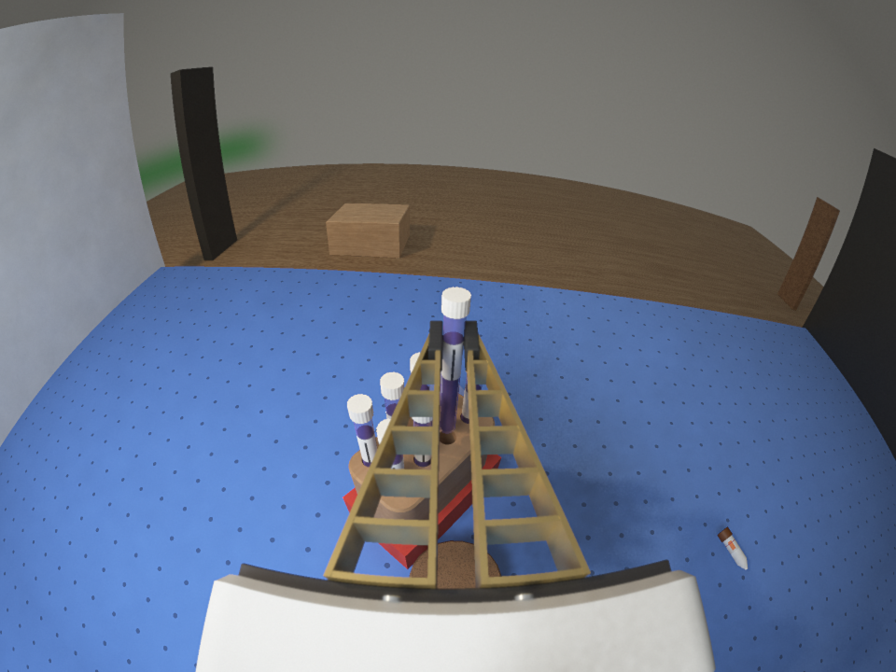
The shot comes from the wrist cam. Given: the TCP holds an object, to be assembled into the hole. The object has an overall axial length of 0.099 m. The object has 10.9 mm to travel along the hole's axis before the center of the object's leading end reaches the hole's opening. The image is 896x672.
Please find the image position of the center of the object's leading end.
x=446, y=427

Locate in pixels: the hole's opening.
x=447, y=437

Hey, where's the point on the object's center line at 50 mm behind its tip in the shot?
x=451, y=371

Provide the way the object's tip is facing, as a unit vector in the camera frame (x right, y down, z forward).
[-0.05, 0.78, 0.63]

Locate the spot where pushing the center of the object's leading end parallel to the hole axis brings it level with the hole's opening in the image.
x=446, y=437

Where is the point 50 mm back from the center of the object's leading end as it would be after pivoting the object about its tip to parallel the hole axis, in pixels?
x=451, y=371

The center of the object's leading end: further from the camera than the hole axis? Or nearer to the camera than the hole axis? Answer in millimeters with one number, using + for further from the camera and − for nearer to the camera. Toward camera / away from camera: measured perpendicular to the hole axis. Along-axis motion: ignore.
-0.2

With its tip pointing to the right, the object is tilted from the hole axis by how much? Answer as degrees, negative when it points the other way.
0
